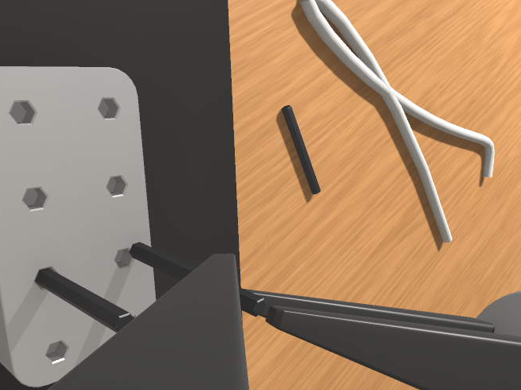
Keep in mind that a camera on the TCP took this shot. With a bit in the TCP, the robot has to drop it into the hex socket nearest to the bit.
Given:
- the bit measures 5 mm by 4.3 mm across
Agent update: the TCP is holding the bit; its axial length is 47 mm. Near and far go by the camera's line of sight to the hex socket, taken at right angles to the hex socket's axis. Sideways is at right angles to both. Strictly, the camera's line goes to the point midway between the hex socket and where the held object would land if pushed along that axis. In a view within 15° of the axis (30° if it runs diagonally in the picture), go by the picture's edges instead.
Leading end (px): [135, 249]
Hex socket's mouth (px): [124, 258]
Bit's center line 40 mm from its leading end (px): [238, 297]
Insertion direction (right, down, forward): [-0.71, -0.17, 0.68]
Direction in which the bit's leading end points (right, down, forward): [-0.80, -0.28, 0.53]
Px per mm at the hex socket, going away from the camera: 3.1
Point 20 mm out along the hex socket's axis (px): [162, 274]
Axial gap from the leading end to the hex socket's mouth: 1.4 mm
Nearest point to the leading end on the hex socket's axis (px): [127, 259]
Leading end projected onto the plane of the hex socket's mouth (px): [133, 248]
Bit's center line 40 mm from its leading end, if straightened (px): [221, 282]
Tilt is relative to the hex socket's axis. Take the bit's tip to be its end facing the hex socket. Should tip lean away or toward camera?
away
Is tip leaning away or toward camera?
toward
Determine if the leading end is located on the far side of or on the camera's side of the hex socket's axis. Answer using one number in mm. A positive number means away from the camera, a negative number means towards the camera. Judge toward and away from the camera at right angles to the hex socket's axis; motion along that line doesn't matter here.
+1.2
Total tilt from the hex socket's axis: 12°
